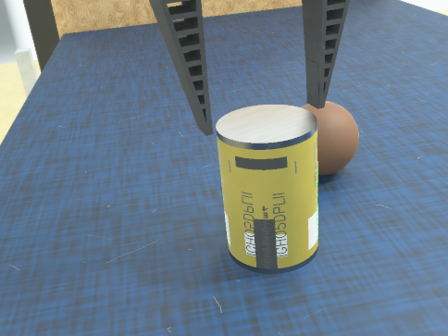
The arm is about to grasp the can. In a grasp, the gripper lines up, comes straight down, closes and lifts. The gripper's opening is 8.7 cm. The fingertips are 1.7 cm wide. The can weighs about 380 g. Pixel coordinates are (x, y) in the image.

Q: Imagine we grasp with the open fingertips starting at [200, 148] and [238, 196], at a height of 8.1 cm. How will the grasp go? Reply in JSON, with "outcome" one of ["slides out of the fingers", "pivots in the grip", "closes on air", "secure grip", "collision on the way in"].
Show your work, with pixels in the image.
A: Way in: clear.
The fingers overlap it by 2.9 cm from their tips.
They meet a corner or a slope.
That's too steep for friction to hold.
Answer: {"outcome": "slides out of the fingers"}
